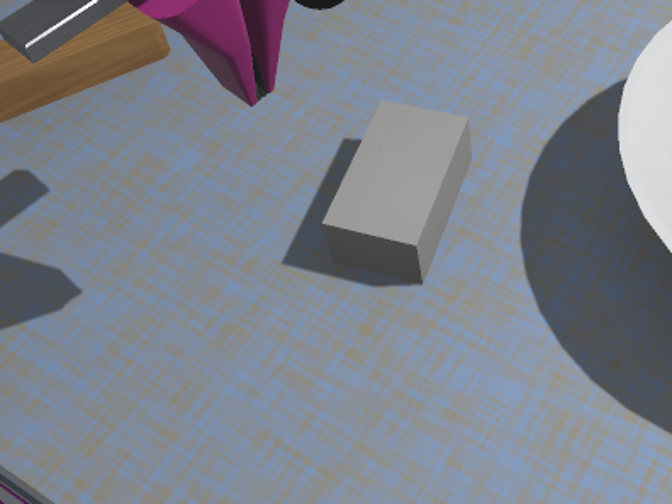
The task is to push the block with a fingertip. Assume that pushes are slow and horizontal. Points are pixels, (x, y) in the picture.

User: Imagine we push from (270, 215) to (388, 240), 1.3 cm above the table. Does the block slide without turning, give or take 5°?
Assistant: No.
